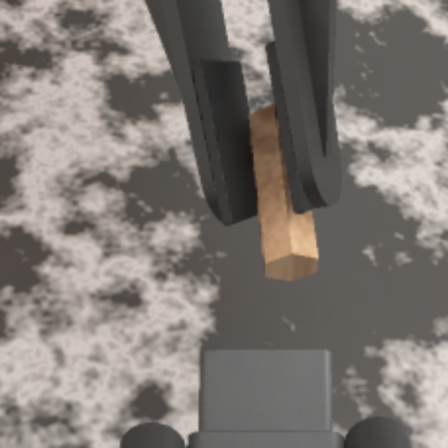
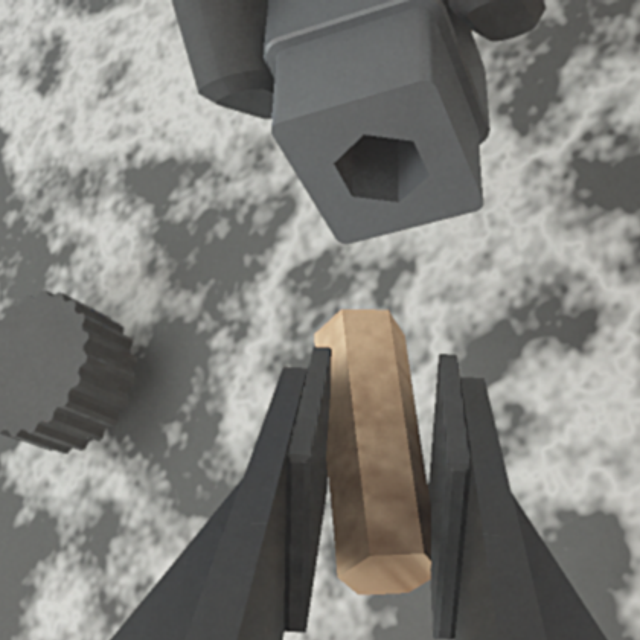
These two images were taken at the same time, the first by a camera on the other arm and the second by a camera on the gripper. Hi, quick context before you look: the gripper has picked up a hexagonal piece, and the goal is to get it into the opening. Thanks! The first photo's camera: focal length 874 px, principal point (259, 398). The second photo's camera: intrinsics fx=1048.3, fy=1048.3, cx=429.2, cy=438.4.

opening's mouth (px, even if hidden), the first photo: (265, 372)
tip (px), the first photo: (291, 267)
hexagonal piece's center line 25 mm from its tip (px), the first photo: (275, 141)
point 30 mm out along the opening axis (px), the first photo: (265, 201)
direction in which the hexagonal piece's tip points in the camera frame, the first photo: [0.10, 0.94, -0.32]
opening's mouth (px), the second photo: (381, 169)
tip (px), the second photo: (360, 334)
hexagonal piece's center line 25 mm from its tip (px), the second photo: (385, 536)
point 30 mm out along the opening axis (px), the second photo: (382, 381)
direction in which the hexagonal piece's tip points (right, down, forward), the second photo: [-0.13, -0.84, 0.52]
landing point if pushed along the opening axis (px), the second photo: (361, 203)
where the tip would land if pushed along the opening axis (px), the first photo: (292, 380)
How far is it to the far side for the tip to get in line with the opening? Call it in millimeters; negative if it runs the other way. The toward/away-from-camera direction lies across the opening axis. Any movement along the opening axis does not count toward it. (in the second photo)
-5.6
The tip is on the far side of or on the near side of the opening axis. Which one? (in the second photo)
far side
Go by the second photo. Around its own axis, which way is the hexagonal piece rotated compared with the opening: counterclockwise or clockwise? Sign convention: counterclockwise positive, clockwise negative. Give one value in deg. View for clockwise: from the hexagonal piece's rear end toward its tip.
+1
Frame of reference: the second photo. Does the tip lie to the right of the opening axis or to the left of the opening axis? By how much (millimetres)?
left, 2.4 mm
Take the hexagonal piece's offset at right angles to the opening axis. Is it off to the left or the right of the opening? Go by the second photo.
left
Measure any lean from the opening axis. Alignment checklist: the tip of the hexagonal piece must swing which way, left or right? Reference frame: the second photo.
right
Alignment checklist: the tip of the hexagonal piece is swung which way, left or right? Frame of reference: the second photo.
left
